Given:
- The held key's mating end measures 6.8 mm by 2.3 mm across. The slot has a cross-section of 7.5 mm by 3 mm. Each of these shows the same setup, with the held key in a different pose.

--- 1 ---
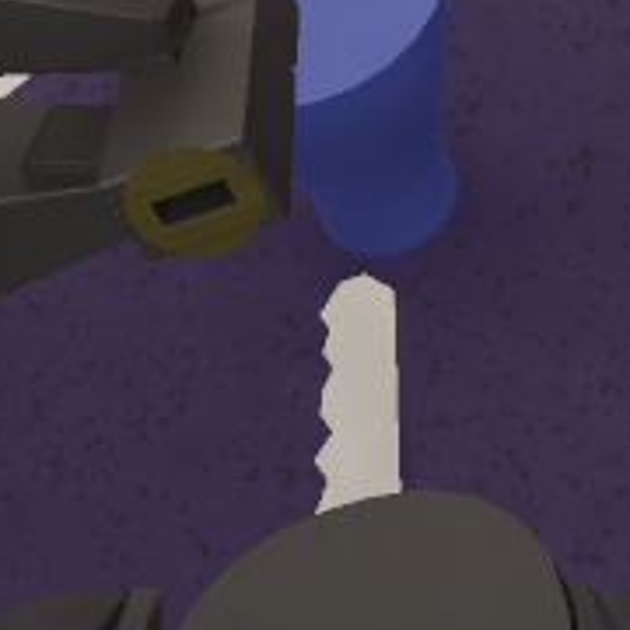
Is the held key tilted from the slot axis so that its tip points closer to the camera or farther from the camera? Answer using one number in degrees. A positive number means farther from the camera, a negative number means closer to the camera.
0
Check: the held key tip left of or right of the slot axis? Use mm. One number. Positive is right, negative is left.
14.4
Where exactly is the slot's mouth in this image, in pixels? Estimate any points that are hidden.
(193, 202)

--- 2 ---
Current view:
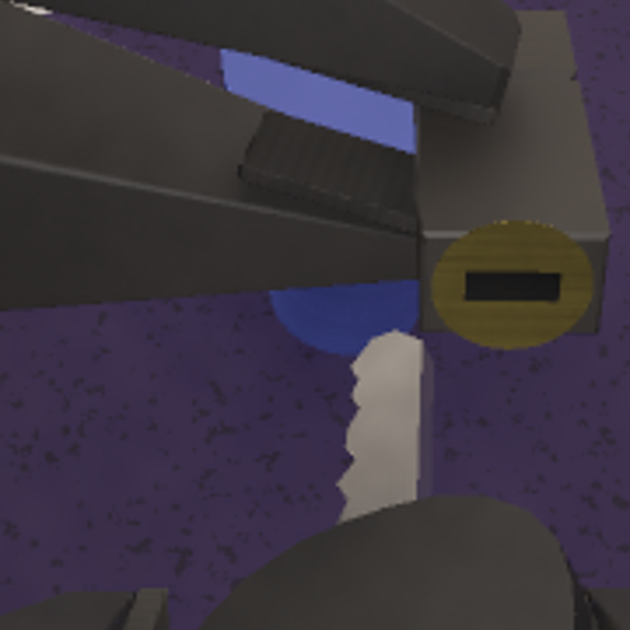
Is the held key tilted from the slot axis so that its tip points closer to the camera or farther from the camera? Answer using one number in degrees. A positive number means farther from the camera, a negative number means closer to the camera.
7
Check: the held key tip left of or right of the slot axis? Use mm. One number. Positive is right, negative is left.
-10.0
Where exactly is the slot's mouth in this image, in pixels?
(512, 286)

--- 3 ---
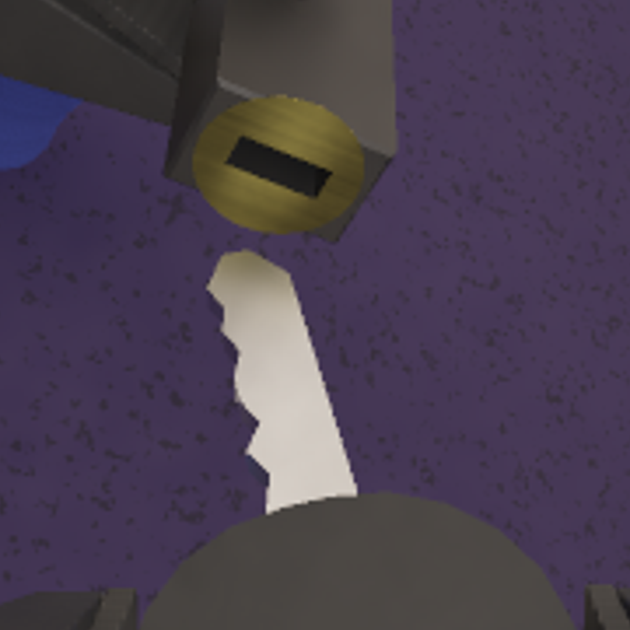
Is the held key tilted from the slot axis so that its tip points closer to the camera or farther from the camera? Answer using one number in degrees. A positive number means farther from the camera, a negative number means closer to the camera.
-6
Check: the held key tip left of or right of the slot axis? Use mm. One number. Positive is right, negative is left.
-2.6
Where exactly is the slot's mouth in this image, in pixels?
(278, 167)

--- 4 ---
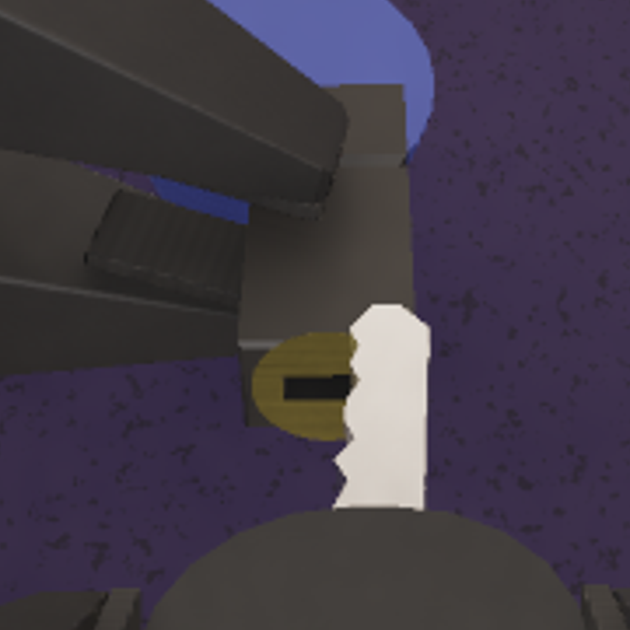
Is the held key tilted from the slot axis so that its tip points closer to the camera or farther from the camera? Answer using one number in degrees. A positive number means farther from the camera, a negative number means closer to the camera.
6
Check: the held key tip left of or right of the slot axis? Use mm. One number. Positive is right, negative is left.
4.8
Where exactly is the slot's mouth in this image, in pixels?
(328, 387)

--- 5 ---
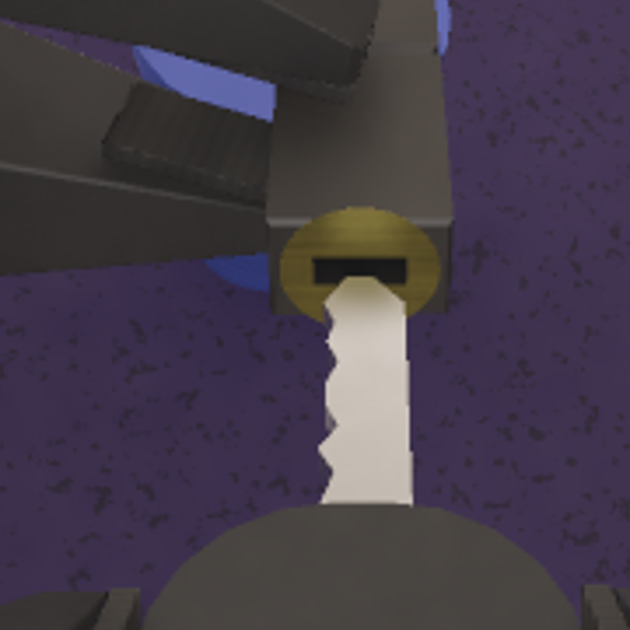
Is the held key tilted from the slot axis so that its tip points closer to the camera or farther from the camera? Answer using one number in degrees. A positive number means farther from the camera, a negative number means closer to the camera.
0
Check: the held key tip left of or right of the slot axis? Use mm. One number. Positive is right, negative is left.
0.0
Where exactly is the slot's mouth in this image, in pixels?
(359, 270)

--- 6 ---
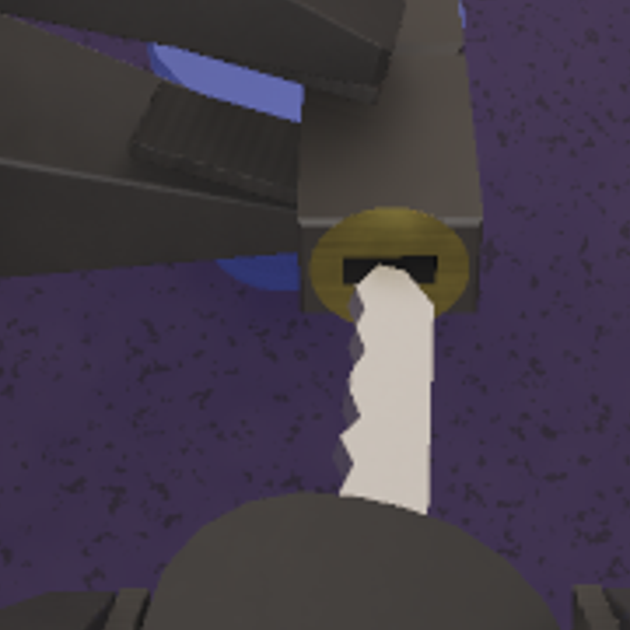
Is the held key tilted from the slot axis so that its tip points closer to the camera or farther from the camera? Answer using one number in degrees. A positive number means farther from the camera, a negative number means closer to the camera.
-2
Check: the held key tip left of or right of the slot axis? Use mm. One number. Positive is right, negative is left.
-0.1
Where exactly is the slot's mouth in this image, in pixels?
(389, 270)

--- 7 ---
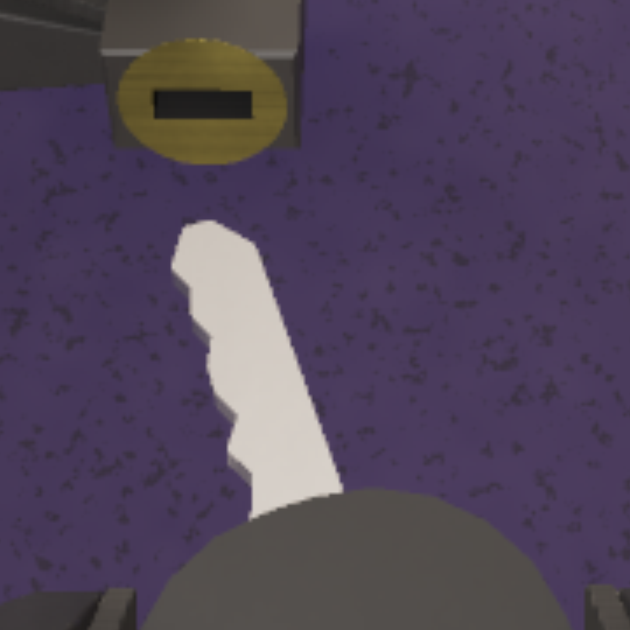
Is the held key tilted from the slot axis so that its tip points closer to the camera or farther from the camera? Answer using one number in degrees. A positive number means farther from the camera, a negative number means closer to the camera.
-7
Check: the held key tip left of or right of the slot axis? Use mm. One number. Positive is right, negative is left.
0.7
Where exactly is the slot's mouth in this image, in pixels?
(202, 104)

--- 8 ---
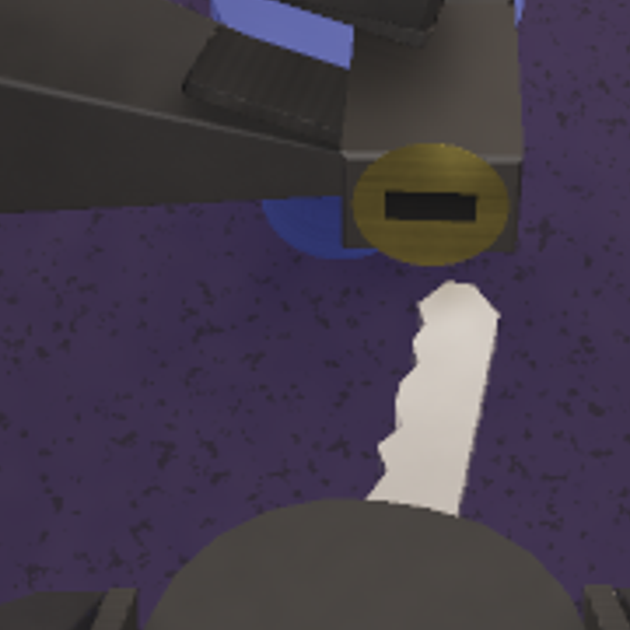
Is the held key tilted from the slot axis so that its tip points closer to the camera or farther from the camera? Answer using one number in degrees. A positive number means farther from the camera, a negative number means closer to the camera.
0
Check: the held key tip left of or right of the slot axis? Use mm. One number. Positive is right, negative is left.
2.5
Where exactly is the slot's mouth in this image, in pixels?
(430, 206)
